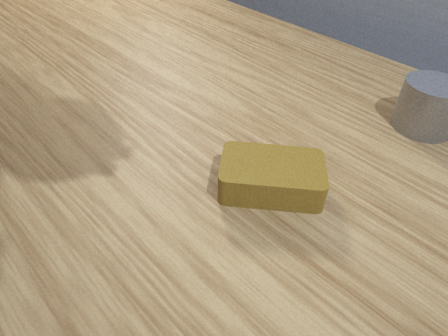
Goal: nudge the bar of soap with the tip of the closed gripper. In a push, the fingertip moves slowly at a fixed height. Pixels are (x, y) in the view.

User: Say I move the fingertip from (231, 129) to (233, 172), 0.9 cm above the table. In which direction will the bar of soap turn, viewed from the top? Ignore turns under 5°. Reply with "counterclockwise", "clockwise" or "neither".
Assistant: counterclockwise

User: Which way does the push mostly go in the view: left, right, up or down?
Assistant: down
